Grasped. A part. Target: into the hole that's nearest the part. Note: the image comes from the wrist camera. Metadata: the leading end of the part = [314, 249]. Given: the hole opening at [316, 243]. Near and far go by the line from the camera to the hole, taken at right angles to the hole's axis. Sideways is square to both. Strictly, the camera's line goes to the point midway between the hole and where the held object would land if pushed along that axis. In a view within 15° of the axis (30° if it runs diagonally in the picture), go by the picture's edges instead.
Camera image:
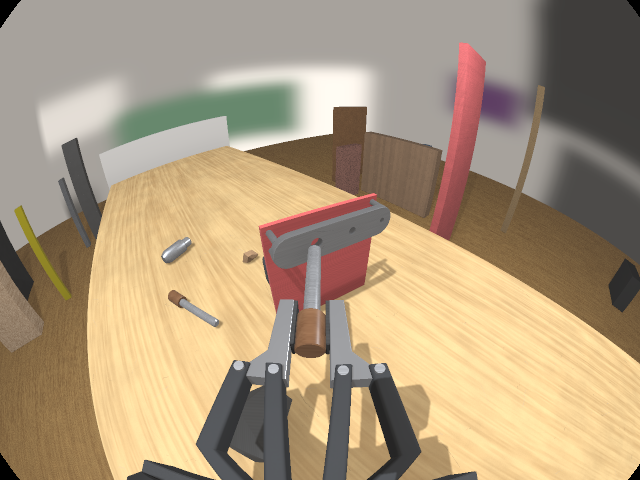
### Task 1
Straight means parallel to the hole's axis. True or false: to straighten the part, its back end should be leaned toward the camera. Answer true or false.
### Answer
false
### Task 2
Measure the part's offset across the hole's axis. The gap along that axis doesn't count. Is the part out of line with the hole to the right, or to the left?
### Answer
left
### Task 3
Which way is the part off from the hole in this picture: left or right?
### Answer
left
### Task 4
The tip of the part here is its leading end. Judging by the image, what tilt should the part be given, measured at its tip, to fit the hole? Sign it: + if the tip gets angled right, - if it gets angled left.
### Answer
-26°
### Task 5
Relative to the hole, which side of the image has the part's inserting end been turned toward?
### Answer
Right
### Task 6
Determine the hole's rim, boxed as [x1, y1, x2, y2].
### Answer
[311, 237, 322, 249]
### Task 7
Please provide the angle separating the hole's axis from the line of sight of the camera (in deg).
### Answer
45°
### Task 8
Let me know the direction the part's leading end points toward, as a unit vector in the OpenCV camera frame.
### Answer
[0.00, -0.58, 0.82]
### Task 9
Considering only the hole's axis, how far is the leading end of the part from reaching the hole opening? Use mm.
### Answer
3.2 mm
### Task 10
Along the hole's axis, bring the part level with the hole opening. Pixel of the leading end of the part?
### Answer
[312, 246]
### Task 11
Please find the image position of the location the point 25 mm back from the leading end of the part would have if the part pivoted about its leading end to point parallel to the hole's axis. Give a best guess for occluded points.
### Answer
[334, 270]
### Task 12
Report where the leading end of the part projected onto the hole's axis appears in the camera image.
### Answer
[319, 245]
